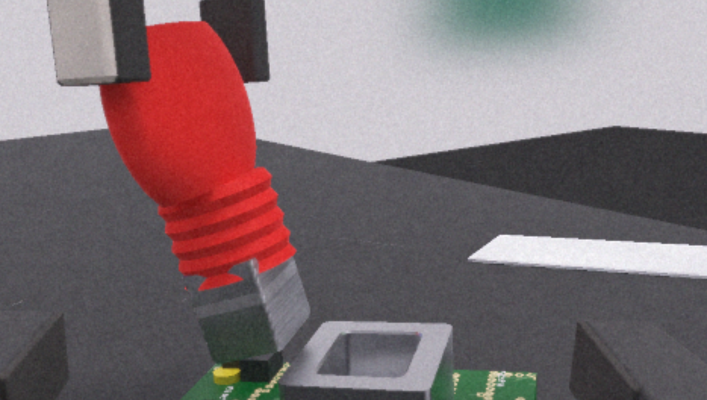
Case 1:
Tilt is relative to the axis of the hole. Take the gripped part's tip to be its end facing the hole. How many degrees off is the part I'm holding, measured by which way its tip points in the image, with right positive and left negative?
13°
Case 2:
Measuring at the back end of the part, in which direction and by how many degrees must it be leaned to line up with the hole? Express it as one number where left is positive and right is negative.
-13°
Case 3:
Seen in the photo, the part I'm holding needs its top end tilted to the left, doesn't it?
No
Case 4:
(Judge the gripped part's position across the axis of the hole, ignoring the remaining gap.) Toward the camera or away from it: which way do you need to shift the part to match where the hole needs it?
Toward
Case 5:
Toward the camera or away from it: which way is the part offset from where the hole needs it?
Away
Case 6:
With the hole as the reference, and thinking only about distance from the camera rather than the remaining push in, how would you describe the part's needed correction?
Closer to the camera
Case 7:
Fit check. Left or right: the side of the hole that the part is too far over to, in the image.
Left
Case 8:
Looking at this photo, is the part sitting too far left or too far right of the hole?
It's sitting too far left.
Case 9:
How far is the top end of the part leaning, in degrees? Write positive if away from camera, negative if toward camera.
+3°
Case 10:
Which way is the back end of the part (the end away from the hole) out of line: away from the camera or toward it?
Away from the camera
